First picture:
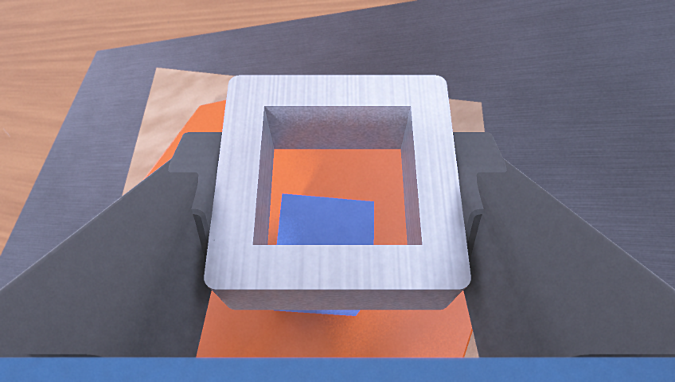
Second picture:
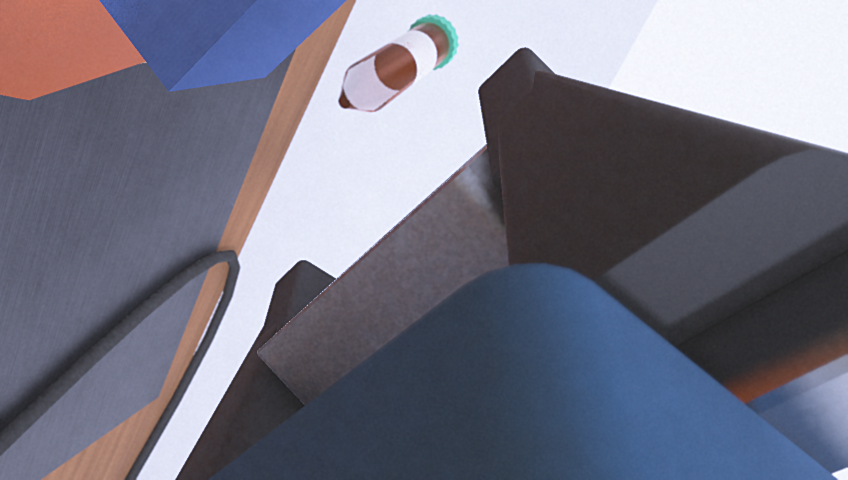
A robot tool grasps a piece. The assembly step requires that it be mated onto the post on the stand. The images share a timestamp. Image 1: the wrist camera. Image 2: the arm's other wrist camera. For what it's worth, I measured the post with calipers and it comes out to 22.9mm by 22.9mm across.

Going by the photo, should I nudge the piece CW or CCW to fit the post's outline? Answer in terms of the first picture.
Nudge it 2° CW.
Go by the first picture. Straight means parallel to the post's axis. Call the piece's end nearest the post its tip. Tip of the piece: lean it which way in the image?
Left
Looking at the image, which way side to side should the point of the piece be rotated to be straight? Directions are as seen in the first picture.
Left
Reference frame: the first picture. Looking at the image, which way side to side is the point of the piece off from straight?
Right
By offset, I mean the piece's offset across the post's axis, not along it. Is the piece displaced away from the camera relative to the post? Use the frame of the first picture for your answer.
No
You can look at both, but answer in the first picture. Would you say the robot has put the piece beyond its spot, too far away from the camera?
No
